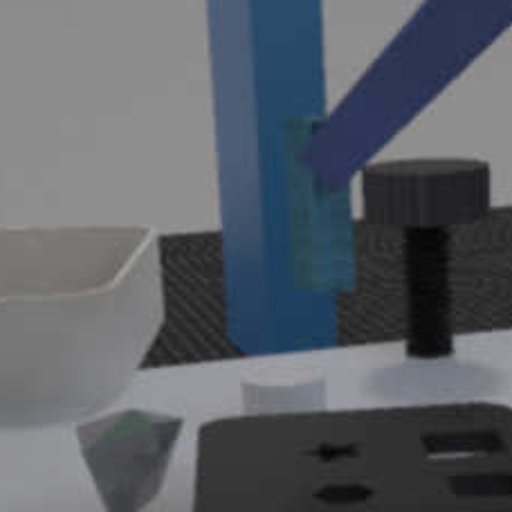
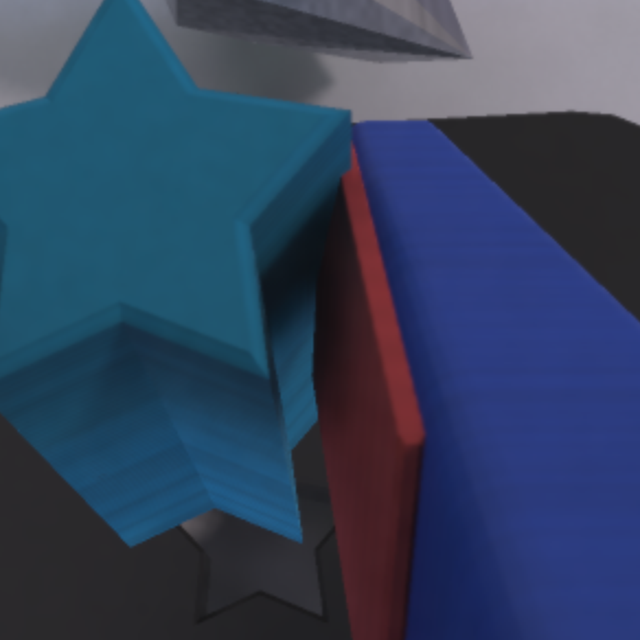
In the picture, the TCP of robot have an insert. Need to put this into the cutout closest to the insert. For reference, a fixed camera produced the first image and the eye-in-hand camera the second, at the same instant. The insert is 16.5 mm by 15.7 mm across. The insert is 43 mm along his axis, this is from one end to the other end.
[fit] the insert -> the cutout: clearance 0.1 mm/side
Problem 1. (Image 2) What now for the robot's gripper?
It's lined up and straight, so slide it straight in.
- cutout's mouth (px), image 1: (334, 451)
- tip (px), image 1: (326, 289)
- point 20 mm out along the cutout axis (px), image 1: (330, 379)
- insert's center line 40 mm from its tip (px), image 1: (319, 131)
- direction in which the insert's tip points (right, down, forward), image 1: [0.04, 0.95, 0.31]
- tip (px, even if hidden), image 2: (214, 430)
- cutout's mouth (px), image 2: (258, 532)
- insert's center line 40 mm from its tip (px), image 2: (131, 219)
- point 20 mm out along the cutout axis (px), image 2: (242, 494)
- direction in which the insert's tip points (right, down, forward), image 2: [0.14, 0.25, 0.96]
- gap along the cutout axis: 44 mm
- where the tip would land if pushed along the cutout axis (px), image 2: (258, 532)
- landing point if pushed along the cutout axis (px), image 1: (334, 451)
